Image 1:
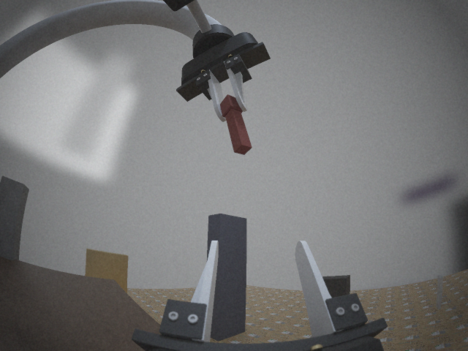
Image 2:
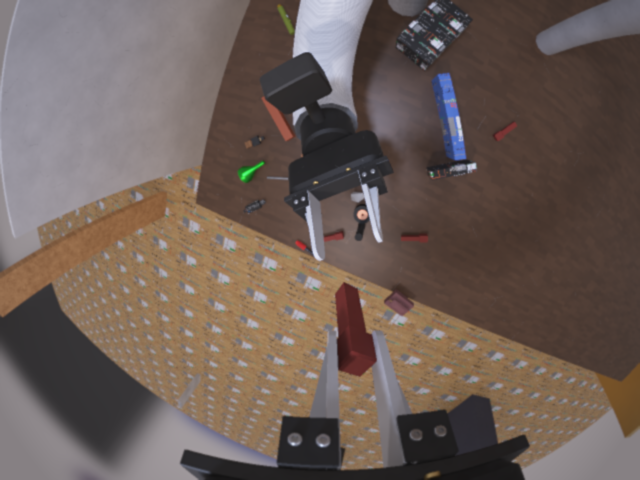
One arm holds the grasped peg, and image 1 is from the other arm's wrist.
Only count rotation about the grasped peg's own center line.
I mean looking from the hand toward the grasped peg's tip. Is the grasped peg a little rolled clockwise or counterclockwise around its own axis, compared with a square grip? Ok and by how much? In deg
Clockwise, 28°
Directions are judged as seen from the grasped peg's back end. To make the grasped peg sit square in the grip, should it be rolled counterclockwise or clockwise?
Counterclockwise
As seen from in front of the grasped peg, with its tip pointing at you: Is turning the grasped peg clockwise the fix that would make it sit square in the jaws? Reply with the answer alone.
Yes
